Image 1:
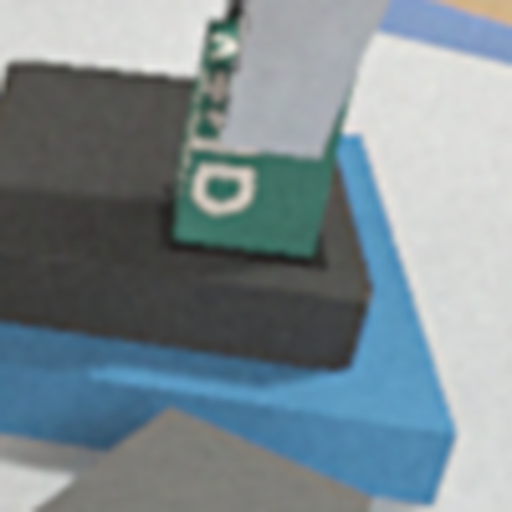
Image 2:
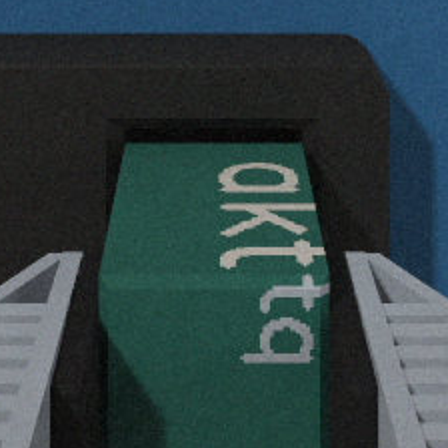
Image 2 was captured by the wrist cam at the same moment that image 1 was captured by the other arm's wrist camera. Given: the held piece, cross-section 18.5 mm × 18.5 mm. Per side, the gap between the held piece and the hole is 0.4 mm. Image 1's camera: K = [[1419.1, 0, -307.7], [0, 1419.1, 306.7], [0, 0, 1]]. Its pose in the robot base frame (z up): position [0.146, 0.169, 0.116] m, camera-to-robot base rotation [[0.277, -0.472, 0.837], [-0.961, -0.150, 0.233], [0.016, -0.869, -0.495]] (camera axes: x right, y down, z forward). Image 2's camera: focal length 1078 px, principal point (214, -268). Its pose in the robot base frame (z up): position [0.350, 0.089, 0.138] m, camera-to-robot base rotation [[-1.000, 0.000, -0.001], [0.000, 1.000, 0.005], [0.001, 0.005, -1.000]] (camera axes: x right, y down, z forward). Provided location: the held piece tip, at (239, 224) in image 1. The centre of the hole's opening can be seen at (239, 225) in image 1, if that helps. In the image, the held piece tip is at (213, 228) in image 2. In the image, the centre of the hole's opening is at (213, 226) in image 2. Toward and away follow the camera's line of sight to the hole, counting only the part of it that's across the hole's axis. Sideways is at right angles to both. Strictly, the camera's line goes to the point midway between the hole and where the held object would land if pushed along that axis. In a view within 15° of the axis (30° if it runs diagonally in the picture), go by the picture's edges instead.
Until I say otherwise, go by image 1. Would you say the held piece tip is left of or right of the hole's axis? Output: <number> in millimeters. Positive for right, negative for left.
0
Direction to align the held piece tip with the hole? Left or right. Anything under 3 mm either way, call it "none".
none
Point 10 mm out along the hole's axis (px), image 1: (253, 163)
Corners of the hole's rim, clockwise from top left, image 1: (171, 190), (303, 207), (314, 263), (171, 244)
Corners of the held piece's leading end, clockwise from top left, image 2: (133, 148), (293, 148), (293, 307), (133, 307)
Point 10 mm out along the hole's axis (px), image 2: (213, 273)
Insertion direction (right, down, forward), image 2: [0.00, 0.00, 1.00]
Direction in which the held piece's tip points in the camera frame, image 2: [0.00, -0.01, 1.00]
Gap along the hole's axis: 0 mm
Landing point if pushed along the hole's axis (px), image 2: (213, 227)
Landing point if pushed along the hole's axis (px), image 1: (238, 225)
